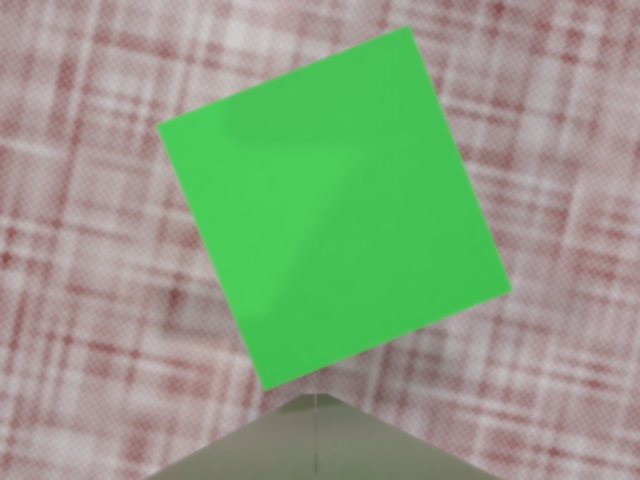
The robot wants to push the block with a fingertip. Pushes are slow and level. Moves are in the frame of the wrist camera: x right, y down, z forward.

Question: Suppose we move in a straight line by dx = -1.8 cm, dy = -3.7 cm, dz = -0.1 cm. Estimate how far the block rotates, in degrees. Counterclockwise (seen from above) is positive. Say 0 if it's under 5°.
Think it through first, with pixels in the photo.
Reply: The push goes from (315, 420) to (248, 286).
In the photo, it goes mostly up.
The center of mass is at (330, 214).
The push's line passes left of the center of mass.
Pushing up, left of the center of mass, turns it clockwise.
Answer: -34
